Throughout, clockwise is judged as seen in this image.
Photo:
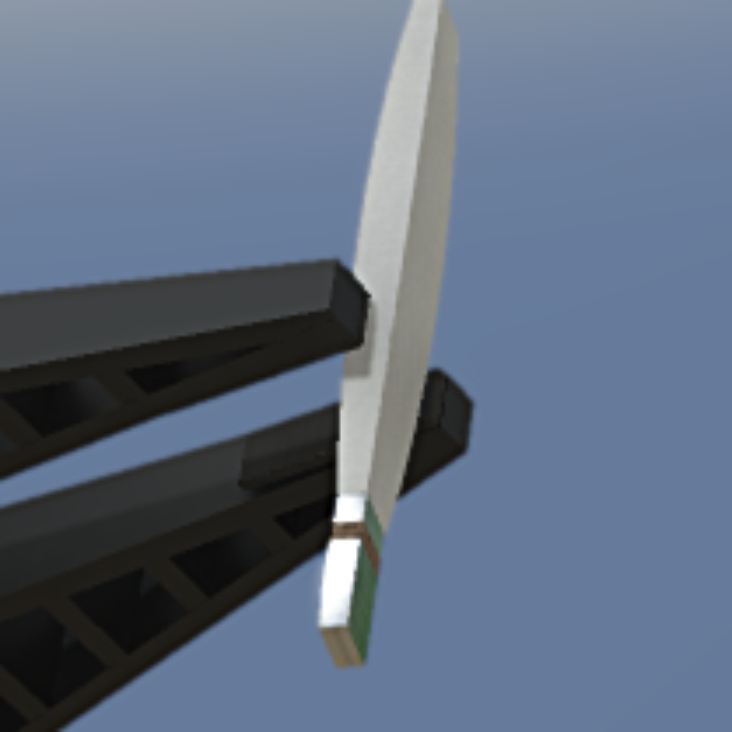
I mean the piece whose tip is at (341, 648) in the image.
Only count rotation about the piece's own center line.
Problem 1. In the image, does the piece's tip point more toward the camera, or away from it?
toward

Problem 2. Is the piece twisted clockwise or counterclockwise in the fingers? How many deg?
clockwise, 19.4°

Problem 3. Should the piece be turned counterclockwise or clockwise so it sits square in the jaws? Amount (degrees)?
counterclockwise, 19.4°
